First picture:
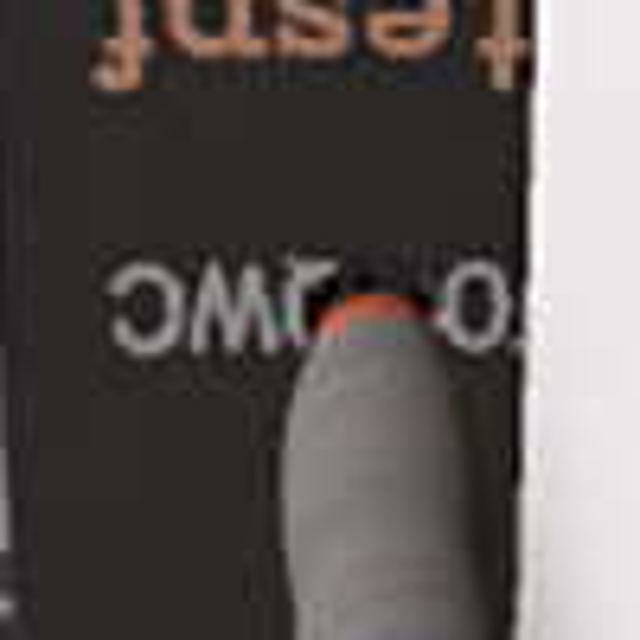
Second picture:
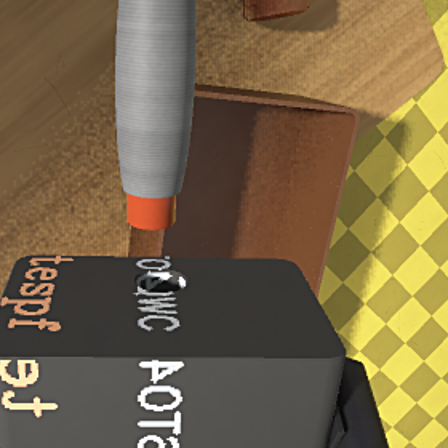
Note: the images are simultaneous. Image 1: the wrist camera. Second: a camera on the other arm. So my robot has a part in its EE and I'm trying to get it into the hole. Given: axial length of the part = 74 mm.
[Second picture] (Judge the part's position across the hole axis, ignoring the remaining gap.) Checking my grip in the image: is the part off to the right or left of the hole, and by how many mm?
Left, 1.8 mm
